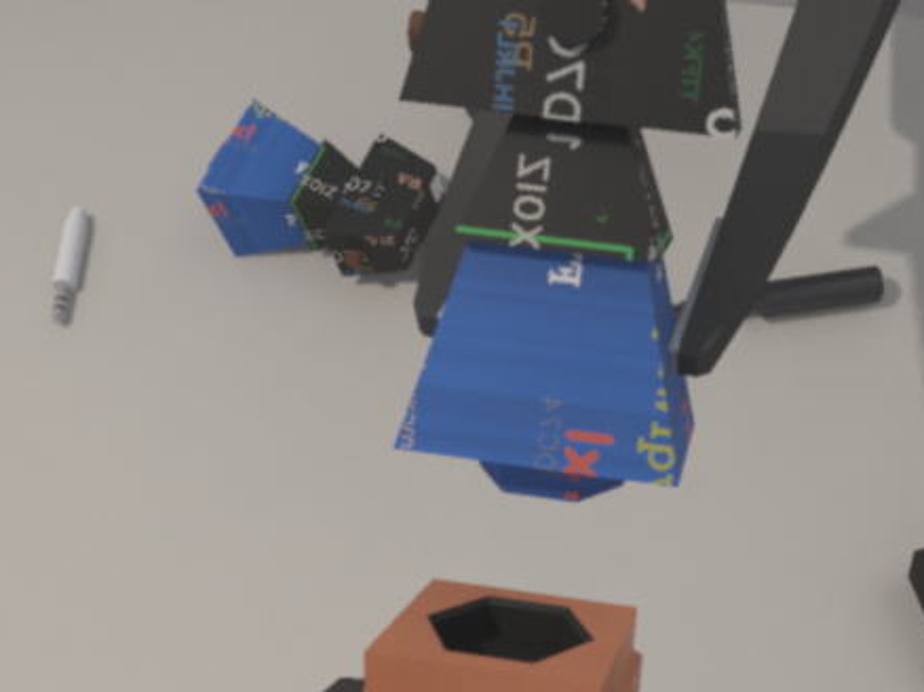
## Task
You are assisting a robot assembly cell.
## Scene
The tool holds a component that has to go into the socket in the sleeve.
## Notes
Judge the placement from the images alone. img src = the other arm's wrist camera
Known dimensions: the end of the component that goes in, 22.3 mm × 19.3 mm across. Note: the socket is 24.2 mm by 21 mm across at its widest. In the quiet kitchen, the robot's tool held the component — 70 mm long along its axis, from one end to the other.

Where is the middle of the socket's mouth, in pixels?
(509, 627)

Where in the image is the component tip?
(551, 476)

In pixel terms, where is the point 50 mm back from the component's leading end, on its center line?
(578, 107)

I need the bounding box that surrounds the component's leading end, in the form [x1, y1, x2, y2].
[483, 454, 618, 501]

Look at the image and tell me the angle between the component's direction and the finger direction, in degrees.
61.9°

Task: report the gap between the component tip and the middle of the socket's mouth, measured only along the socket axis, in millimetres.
23.0 mm

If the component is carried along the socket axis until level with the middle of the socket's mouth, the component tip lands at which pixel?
(542, 620)

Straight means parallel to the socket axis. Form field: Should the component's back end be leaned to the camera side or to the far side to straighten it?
The back end should be leaned 3.8° to the far side.

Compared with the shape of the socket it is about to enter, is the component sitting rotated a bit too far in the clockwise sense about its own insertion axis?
No

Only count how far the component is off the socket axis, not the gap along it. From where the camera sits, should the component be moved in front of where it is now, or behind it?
in front

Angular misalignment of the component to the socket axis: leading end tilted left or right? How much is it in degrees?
Left, 0.8°
